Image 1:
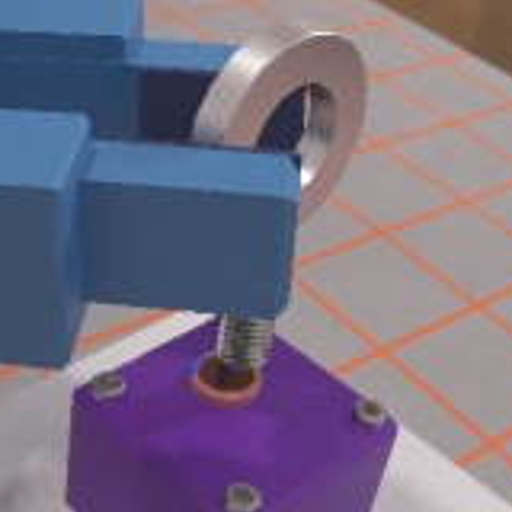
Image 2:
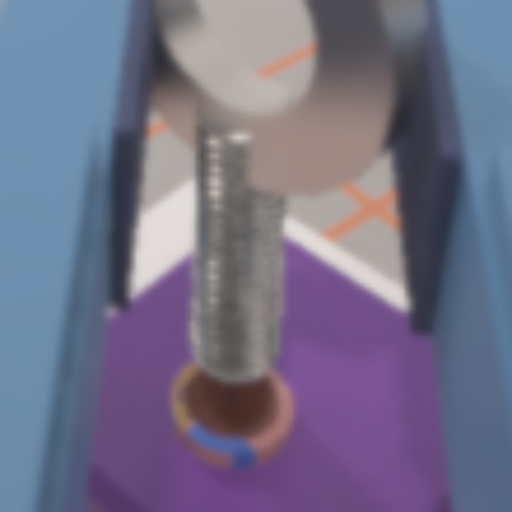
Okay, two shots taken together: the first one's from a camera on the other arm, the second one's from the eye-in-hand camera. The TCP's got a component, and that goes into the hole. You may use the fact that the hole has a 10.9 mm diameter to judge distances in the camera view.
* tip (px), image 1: (241, 354)
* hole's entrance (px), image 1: (225, 373)
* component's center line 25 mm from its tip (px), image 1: (262, 242)
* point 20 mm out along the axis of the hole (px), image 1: (241, 289)
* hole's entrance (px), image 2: (232, 399)
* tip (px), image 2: (234, 349)
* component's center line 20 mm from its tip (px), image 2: (239, 209)
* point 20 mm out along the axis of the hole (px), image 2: (243, 262)
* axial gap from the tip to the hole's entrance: 5 mm
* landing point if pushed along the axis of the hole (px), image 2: (232, 383)
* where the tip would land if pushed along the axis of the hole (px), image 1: (237, 375)

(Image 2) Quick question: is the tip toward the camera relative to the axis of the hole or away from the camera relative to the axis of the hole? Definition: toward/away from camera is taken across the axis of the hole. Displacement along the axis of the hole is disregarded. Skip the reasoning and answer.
away
